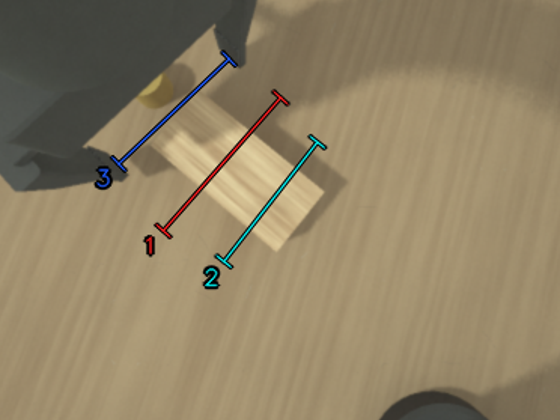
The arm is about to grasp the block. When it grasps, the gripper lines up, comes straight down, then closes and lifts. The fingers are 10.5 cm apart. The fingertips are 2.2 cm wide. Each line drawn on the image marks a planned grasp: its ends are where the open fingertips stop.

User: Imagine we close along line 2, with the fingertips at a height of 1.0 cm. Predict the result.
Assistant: It's held firmly, and lifts cleanly.
